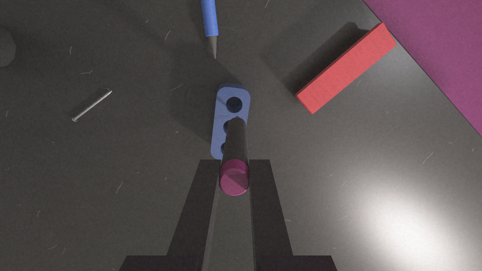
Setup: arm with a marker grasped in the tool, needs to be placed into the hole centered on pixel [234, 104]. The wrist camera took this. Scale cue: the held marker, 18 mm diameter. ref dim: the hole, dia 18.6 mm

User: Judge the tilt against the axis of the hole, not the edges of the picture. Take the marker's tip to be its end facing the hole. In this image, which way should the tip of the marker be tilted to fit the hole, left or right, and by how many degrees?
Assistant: Left, 3 degrees

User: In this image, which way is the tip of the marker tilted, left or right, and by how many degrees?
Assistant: Right, 3 degrees

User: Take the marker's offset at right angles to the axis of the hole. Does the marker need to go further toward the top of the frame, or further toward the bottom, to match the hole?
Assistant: Further toward the top

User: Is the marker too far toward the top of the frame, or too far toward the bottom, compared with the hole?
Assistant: Too far toward the bottom

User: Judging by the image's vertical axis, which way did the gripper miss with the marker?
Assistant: Down

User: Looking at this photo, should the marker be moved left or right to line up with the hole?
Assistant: It should be moved left.
